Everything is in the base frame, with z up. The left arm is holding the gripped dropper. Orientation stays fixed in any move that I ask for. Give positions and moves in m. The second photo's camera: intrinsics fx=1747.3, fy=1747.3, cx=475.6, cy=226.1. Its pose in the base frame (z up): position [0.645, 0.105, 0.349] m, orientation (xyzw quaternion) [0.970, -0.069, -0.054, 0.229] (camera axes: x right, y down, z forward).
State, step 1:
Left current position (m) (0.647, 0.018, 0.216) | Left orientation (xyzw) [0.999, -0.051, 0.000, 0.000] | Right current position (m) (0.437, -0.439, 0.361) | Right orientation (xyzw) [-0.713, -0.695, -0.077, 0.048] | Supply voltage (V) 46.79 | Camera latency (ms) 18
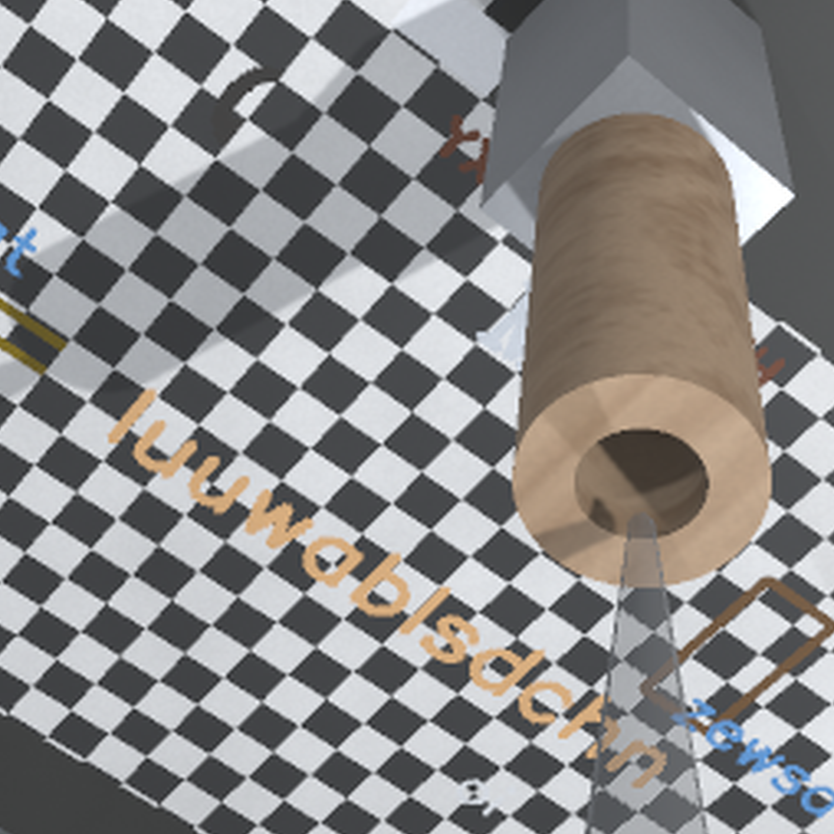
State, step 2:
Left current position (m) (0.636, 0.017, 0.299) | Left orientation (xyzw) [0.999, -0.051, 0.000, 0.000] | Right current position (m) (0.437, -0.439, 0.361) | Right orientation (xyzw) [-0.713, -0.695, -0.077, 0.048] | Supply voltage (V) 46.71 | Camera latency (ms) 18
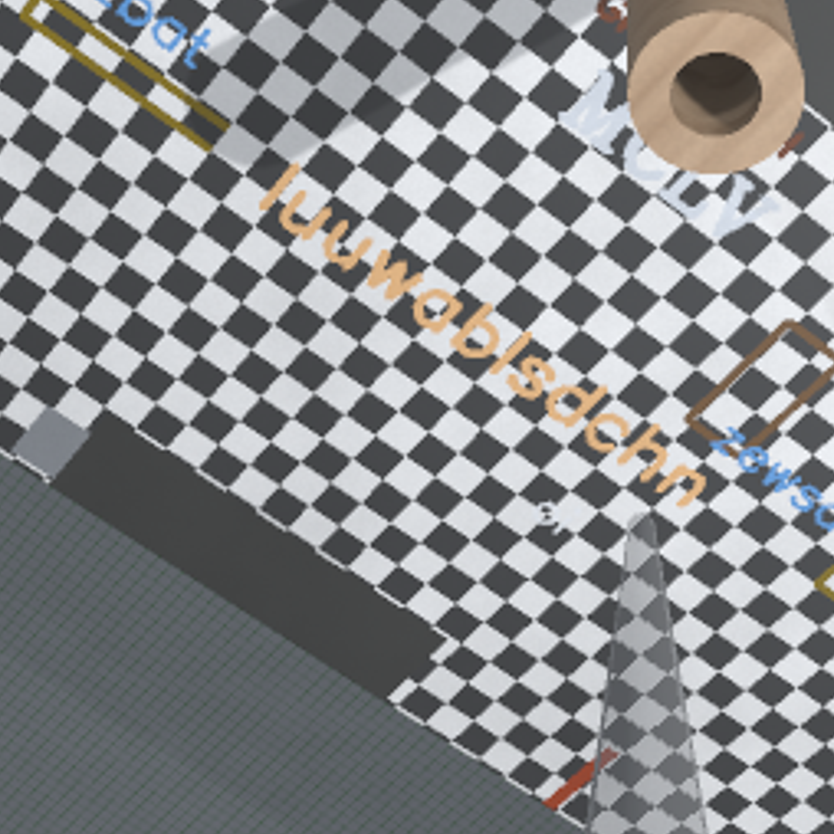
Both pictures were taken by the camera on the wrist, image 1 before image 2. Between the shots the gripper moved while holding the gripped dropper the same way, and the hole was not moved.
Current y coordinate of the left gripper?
0.017
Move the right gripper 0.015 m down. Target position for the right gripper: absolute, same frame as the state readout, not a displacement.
(0.437, -0.439, 0.346)
